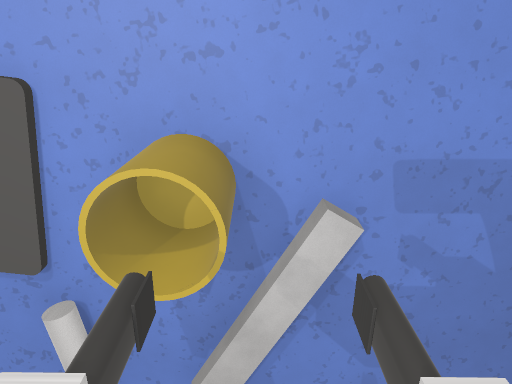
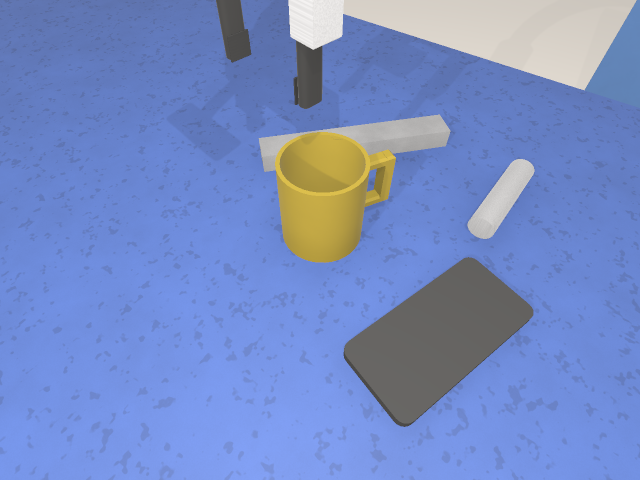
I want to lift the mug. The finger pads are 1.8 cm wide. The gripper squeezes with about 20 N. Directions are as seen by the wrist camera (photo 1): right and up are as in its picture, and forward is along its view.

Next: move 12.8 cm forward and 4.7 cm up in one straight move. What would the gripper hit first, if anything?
The mug

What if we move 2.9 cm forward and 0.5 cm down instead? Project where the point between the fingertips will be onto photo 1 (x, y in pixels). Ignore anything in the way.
(254, 286)

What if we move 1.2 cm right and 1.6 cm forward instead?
(284, 281)
